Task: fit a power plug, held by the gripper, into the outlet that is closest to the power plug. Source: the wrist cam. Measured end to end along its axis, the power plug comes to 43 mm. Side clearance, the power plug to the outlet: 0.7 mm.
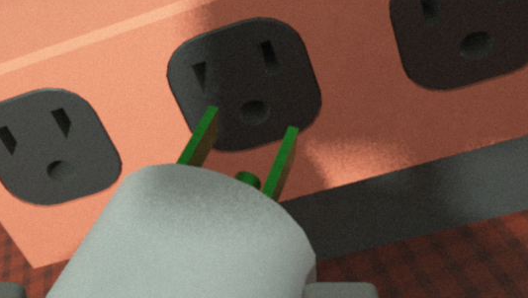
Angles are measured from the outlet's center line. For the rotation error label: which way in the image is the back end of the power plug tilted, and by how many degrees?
Left, 22.7°

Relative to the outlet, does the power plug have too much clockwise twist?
Yes.

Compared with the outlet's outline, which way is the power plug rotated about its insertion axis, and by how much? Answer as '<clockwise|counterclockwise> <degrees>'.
clockwise 21.9

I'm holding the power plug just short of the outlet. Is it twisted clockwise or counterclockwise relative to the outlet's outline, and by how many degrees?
Clockwise, 21.9 degrees.

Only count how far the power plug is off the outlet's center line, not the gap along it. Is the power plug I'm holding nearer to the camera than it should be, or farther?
It's nearer than it should be.

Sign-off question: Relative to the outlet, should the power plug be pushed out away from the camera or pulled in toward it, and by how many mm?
Out away from the camera, 3.4 mm
